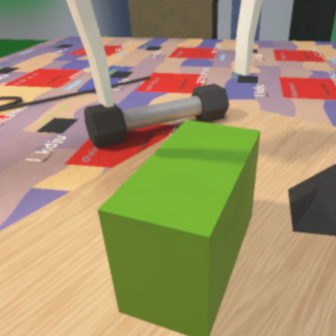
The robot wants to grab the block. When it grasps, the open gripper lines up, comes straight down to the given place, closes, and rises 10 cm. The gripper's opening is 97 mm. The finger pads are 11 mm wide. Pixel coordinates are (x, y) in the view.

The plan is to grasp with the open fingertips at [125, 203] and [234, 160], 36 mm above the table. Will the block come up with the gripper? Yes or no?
No
